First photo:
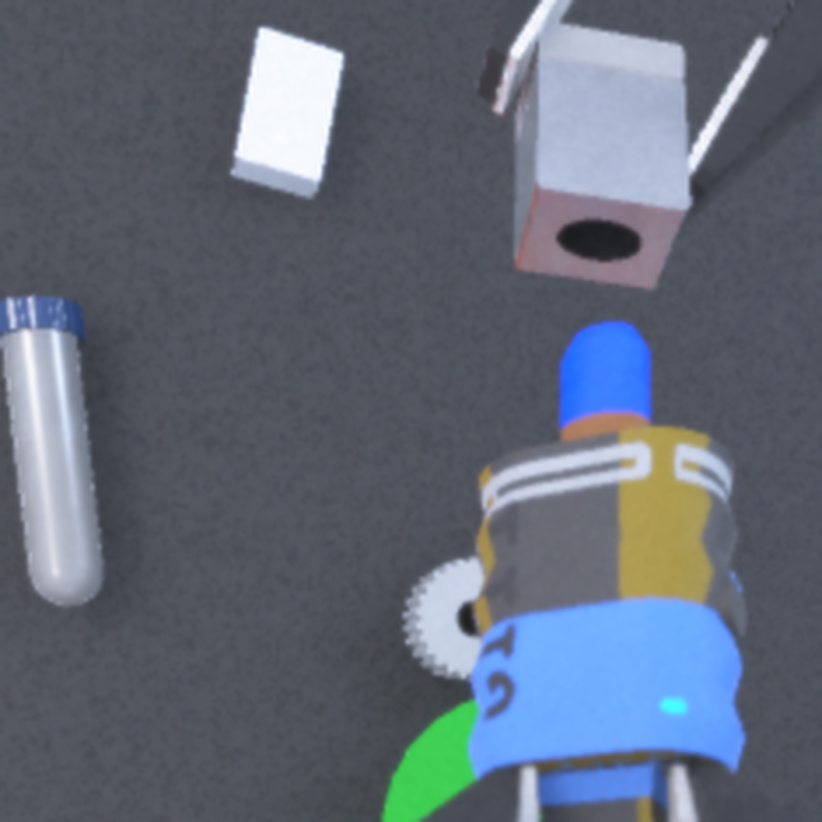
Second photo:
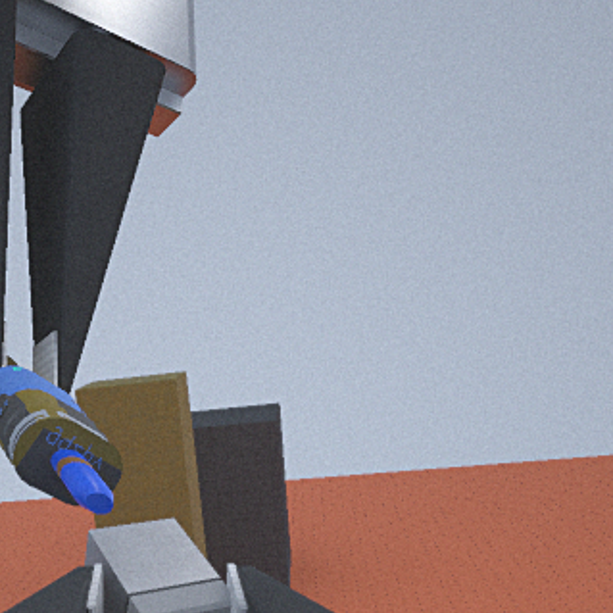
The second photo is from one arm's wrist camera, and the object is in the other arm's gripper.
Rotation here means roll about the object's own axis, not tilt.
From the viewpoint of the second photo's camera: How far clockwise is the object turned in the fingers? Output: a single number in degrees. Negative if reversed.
20
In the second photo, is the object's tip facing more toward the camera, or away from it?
Toward
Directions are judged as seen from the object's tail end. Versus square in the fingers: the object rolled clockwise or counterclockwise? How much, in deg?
Counterclockwise, 20°
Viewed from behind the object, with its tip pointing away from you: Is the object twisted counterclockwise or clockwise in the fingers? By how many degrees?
Counterclockwise, 20°
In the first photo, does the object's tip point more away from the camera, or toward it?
Away
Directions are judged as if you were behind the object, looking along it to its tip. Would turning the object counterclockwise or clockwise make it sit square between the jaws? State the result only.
Clockwise
